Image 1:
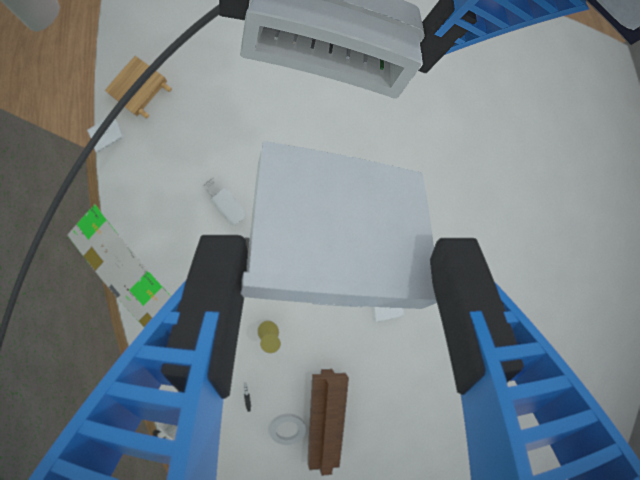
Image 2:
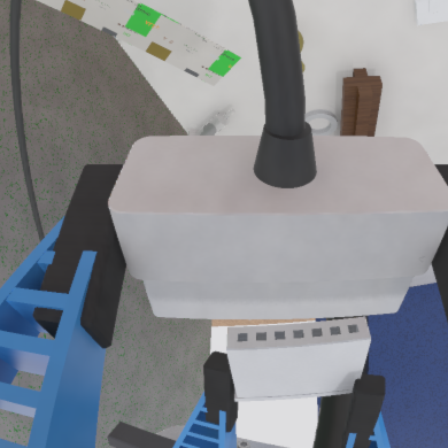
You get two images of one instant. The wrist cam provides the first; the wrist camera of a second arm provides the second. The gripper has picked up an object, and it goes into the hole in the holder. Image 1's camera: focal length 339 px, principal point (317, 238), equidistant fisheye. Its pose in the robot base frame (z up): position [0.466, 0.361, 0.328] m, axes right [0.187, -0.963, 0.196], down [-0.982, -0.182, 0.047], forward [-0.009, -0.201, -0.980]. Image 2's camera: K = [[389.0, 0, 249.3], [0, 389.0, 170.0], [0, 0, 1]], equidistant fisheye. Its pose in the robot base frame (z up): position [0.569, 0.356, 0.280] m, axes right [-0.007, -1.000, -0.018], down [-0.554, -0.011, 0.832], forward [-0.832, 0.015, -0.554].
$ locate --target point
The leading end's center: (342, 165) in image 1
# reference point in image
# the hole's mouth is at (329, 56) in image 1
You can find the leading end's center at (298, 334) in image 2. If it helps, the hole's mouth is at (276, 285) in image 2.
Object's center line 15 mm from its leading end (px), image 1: (345, 235)
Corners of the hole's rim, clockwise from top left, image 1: (259, 25), (404, 67), (390, 88), (254, 50)
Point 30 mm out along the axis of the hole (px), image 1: (315, 167)
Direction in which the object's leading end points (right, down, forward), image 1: [0.01, -0.92, 0.40]
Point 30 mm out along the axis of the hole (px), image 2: (269, 363)
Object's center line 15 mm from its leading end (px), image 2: (297, 366)
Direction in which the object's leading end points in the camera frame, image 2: [-0.08, -0.86, -0.50]
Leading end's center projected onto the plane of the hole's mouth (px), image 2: (311, 263)
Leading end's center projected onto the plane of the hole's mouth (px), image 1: (349, 78)
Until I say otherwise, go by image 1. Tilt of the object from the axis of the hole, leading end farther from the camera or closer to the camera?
Farther
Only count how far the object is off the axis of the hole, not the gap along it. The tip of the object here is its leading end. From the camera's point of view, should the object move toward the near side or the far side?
Toward the near side.
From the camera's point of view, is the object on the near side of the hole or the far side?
The far side.
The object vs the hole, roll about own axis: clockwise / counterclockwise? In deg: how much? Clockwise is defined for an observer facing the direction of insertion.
0.3° clockwise
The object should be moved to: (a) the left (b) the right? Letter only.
a
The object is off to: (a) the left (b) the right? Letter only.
b
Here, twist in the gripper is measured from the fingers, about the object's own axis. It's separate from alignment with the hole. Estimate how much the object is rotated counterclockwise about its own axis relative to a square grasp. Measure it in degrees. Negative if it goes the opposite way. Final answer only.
-15.5
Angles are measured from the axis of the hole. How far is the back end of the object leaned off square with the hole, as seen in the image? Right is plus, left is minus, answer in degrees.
5.5°
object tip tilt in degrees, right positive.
-5.5
